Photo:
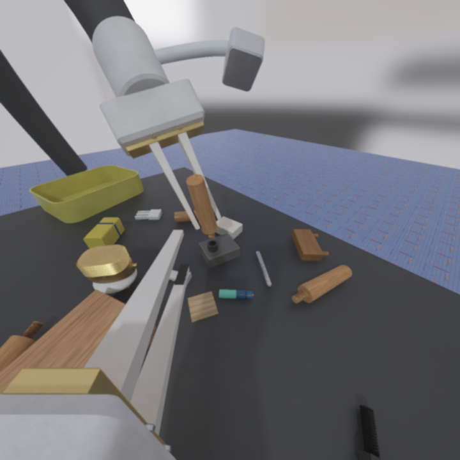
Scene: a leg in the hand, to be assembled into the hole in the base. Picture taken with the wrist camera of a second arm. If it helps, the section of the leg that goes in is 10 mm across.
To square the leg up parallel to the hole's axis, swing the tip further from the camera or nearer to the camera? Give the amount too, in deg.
Nearer, 13 deg

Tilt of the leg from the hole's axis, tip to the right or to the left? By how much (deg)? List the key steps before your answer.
Tip at (211, 235)
50 mm back along its center line: (204, 211)
If it were straight, that would be at (209, 206)
The difference has a component of 5.4 px to the left
At about 0.78 px/mm, that's 5.4 / 0.78 = 6.9 mm
Its tail end leans asin(6.9 / 50) = 8° that way, so its tip points to the right
So: Right, 8 deg

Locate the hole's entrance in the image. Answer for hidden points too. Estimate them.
(212, 243)

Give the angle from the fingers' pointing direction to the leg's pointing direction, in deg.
50 deg

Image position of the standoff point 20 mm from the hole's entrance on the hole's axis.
(211, 233)

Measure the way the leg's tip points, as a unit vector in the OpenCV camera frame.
[0.12, 0.60, 0.79]

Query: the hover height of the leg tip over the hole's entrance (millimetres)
15.5 mm

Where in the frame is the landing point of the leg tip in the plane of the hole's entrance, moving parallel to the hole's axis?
(212, 243)
